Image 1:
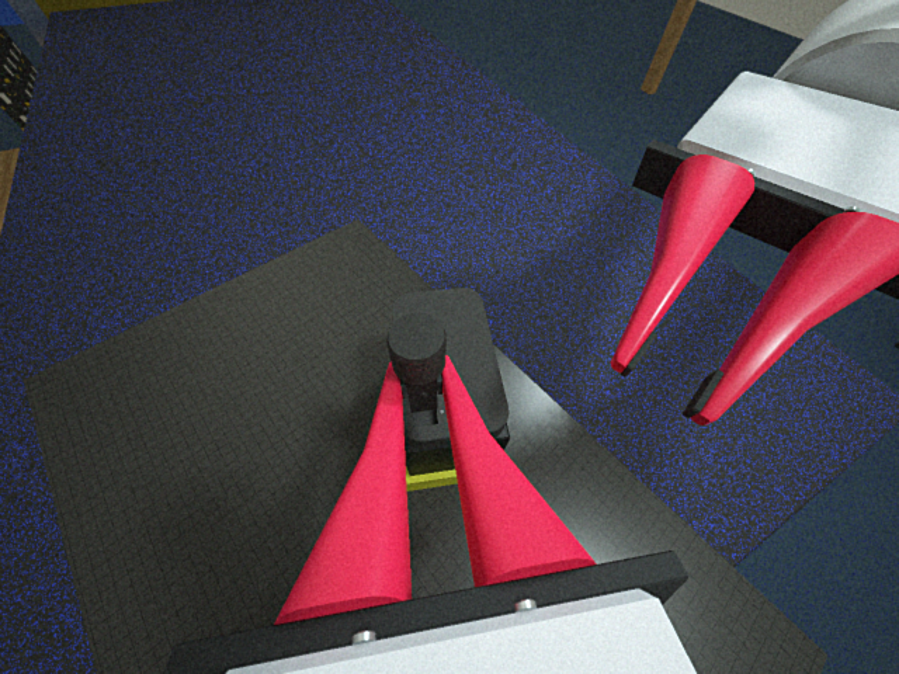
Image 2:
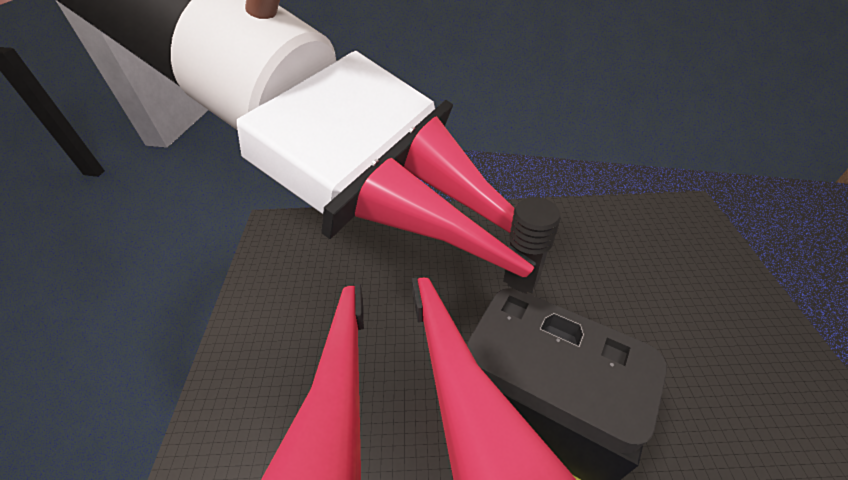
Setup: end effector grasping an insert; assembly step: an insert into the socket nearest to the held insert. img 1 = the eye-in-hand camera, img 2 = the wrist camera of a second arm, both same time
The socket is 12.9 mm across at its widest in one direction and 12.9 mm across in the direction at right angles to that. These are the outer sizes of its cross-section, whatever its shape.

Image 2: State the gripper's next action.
It's lined up and straight, so guide it straight in.
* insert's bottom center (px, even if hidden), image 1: (423, 399)
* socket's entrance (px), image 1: (424, 414)
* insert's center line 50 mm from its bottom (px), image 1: (417, 346)
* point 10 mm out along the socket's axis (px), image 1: (424, 407)
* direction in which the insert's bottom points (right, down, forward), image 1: [-0.03, 0.56, 0.83]
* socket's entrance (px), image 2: (515, 307)
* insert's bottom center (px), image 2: (519, 287)
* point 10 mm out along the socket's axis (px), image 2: (517, 297)
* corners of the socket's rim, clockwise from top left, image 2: (509, 295), (529, 303), (521, 319), (500, 310)
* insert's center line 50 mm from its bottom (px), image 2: (534, 223)
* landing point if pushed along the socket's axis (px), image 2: (515, 306)
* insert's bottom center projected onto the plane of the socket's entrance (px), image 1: (424, 414)
